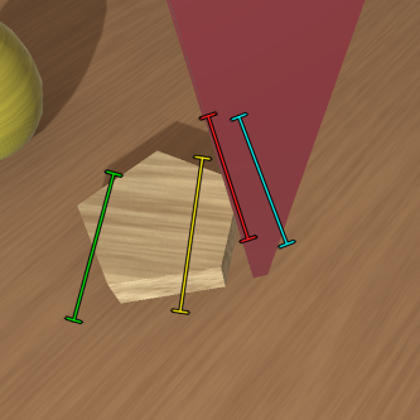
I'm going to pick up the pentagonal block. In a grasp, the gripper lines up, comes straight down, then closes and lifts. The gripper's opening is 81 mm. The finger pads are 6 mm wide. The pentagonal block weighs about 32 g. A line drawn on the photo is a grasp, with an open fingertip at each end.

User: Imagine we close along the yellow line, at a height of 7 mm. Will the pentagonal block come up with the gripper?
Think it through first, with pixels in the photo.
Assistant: Open fingertips: (180, 311) and (202, 157)
Way in: clear.
The fingers overlap it by 9 mm from their tips.
Width at the pads: 57 mm
Once gripped, the pads press on it about 20° from head-on.
Weight: about 32 g
Center of mass: (165, 225), 12 mm horizontally from the middle of where it's gripped
The pads can hold that.
Answer: Yes
